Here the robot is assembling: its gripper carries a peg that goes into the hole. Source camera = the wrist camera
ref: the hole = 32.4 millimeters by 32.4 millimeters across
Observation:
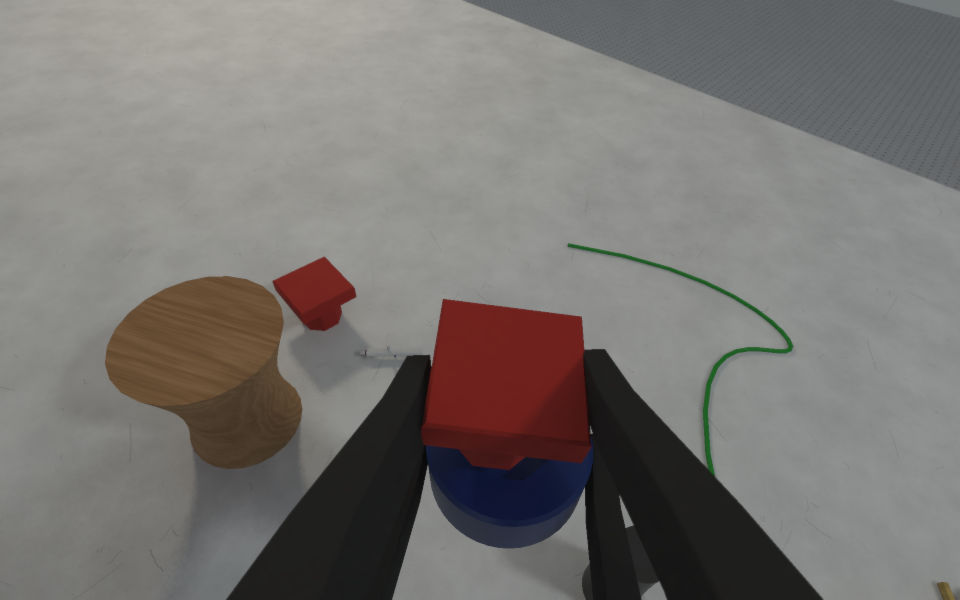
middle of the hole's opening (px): (508, 438)
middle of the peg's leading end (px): (493, 426)
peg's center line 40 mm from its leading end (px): (509, 367)
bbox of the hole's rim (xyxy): [465, 400, 550, 480]
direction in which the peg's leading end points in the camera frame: [-0.11, 0.64, 0.76]
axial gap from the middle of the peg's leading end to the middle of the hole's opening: 10.2 mm
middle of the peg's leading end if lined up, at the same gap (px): (510, 425)
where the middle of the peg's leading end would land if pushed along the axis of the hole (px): (492, 439)
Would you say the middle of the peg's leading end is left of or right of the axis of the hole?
left
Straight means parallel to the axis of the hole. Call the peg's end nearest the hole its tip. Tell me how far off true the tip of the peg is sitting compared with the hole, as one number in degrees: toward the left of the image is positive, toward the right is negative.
5.2°
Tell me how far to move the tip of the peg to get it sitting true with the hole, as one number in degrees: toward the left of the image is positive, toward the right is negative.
-5.2°
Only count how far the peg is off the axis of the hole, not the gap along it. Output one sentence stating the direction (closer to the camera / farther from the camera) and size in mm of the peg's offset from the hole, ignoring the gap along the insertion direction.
The peg is 1.4 mm closer to the camera.
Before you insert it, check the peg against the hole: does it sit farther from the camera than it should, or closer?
Closer
